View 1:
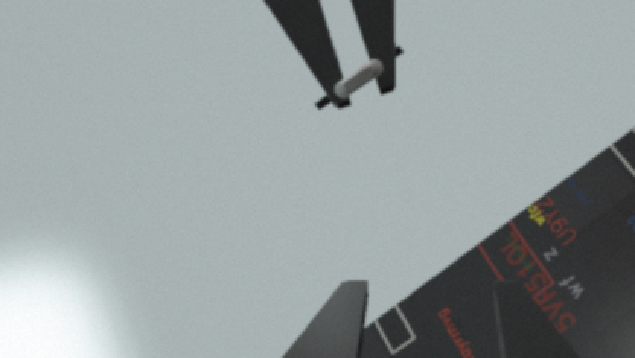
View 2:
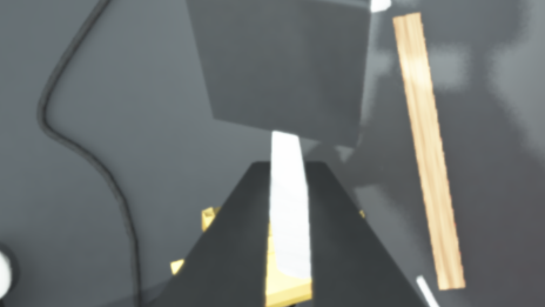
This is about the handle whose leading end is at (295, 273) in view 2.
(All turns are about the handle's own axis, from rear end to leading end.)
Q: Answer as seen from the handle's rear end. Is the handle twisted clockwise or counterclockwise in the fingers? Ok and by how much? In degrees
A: 16° clockwise
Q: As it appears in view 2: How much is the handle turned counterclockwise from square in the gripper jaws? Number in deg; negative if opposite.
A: -16
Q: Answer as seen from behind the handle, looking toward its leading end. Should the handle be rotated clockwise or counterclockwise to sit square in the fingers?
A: Counterclockwise
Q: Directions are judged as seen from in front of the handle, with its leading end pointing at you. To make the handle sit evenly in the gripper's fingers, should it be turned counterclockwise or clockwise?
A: Clockwise
